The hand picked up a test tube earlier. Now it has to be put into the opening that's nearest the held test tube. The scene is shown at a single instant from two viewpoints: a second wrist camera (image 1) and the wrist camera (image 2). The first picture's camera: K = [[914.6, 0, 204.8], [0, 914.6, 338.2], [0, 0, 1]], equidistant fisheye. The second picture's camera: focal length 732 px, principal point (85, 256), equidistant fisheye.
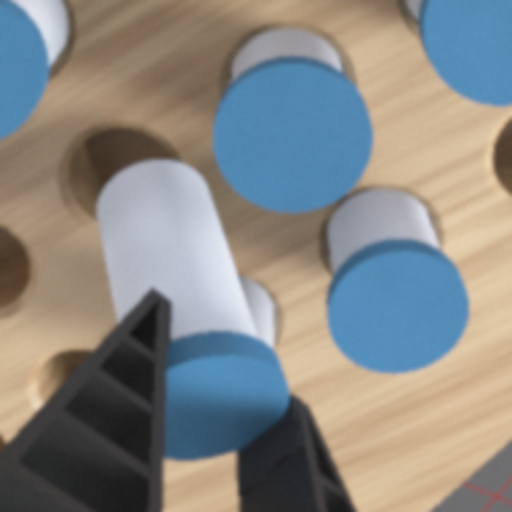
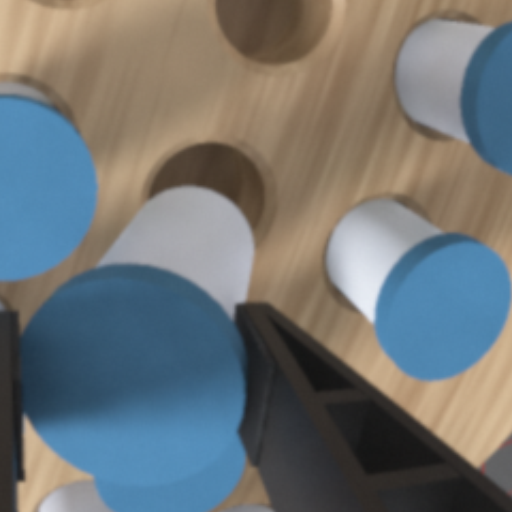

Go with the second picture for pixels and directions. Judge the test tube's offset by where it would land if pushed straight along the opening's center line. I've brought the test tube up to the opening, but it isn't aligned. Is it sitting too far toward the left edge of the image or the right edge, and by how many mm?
The left edge, 6 mm

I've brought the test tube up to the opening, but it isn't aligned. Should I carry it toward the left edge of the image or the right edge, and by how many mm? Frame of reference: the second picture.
The right edge, 6 mm

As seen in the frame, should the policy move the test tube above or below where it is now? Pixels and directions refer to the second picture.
Above

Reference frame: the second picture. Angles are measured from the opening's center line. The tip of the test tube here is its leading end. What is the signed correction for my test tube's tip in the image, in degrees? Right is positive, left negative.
-21°

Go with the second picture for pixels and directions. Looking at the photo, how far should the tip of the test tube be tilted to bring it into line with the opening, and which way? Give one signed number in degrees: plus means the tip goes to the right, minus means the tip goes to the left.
-21°
